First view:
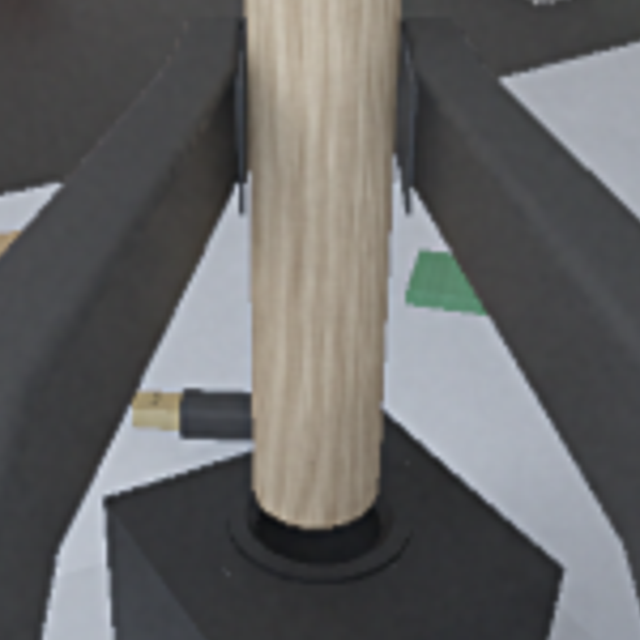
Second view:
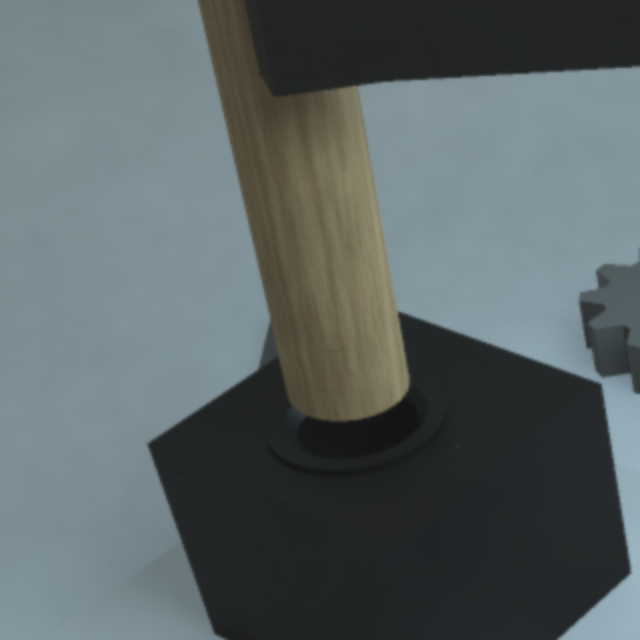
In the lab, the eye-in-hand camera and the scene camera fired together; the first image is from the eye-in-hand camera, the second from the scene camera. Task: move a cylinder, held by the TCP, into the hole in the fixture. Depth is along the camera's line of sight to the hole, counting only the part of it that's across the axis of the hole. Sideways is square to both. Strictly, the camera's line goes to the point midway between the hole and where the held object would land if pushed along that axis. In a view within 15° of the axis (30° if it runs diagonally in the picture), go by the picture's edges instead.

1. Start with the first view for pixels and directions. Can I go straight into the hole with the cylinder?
Not yet. Tilt the cylinder's upper end 3° farther from the camera, pivoting on its bottom. Move the cylinder 1 mm right. Then slide it straight in.
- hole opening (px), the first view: (319, 514)
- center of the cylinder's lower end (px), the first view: (316, 484)
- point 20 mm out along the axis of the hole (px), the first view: (325, 425)
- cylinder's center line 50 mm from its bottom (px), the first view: (320, 237)
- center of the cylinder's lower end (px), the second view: (348, 386)
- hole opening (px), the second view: (356, 416)
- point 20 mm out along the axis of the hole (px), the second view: (330, 321)
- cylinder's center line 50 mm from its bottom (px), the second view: (296, 126)
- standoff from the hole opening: 7 mm
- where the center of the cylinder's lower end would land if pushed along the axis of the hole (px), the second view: (357, 419)
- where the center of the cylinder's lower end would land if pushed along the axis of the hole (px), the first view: (314, 514)
